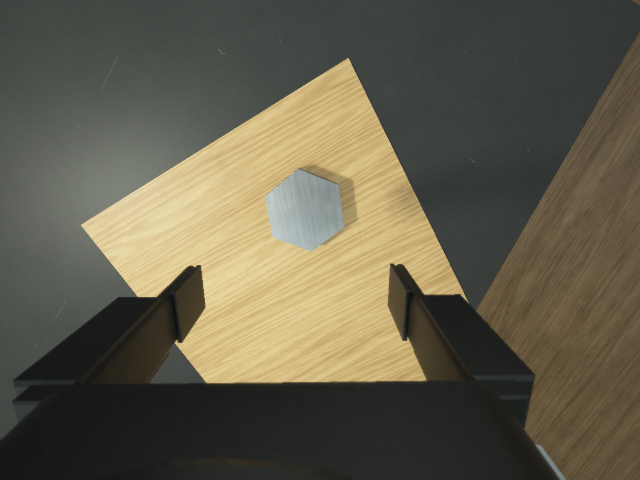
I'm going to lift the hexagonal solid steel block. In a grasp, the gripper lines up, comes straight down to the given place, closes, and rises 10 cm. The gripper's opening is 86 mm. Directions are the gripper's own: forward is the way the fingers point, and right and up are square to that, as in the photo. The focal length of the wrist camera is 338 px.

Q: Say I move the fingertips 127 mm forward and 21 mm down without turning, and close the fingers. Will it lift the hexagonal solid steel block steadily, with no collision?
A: No

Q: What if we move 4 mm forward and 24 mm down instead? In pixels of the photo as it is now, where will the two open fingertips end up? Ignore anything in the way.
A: (211, 326) and (384, 325)

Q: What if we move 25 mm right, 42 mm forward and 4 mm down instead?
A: (269, 263) and (415, 261)
